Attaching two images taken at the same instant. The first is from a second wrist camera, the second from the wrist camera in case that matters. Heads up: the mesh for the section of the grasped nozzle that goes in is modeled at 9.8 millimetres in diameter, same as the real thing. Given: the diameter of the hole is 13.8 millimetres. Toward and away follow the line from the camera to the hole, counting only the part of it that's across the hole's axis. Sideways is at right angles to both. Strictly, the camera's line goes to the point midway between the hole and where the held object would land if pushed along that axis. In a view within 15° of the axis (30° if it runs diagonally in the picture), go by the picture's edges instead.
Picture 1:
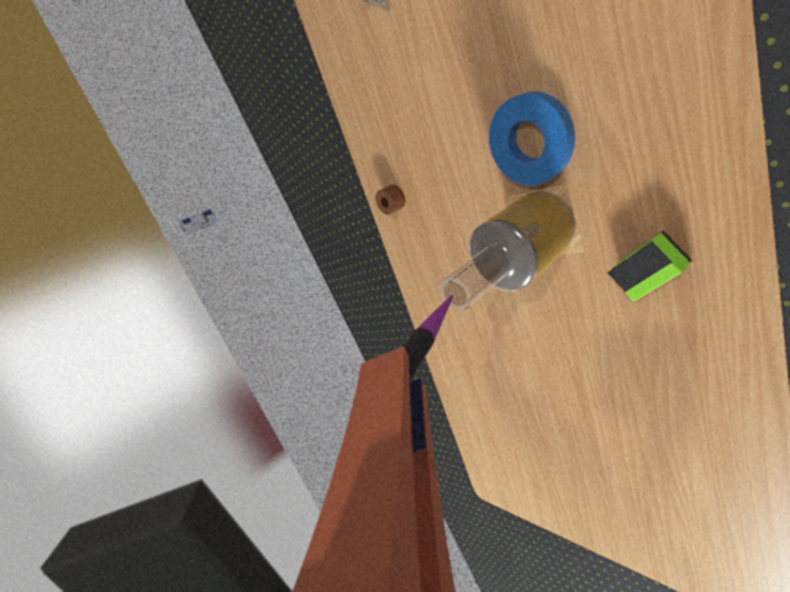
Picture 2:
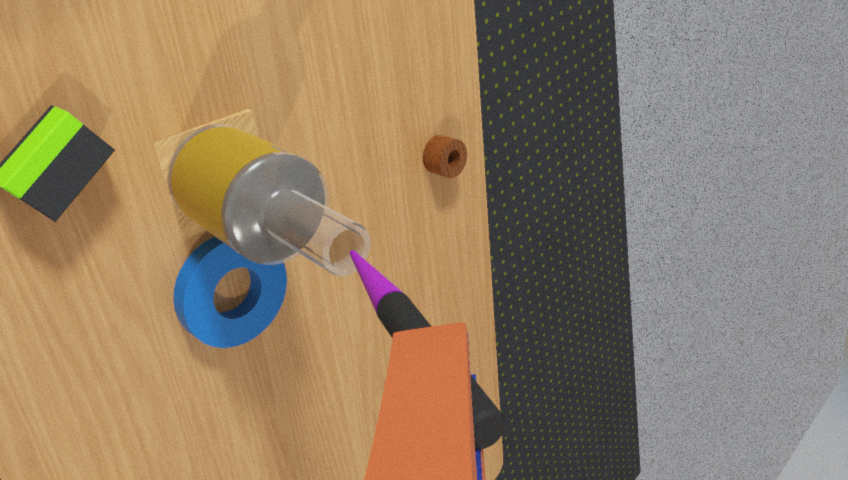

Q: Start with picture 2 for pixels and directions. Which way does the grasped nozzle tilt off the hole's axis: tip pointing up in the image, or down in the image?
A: up
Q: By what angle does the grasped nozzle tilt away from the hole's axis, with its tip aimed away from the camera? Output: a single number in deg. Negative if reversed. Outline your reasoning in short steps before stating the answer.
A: Tip at (352, 252)
50 mm back along its center line: (407, 326)
If it were straight, that would be at (453, 311)
The difference has a component of 26.8 px closer to the camera
At about 2.48 px/mm, that's 26.8 / 2.48 = 10.8 mm
Its back end leans asin(10.8 / 50) = 12° that way, so its tip points farther from the camera
=> 12
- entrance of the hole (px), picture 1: (454, 293)
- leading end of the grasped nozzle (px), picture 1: (451, 296)
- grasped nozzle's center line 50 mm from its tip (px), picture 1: (414, 351)
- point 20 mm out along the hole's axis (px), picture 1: (431, 312)
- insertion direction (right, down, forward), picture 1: [0.64, -0.45, 0.63]
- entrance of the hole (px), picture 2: (347, 249)
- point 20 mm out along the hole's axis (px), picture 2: (382, 270)
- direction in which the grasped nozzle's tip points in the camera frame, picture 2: [-0.39, -0.38, 0.84]
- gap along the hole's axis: 3.4 mm
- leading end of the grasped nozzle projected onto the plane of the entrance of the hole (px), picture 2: (346, 249)
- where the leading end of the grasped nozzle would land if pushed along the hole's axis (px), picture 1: (455, 293)
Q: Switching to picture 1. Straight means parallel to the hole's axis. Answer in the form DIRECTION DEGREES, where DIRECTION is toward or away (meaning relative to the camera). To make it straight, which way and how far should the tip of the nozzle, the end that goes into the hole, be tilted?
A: toward 14
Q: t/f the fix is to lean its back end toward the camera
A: false
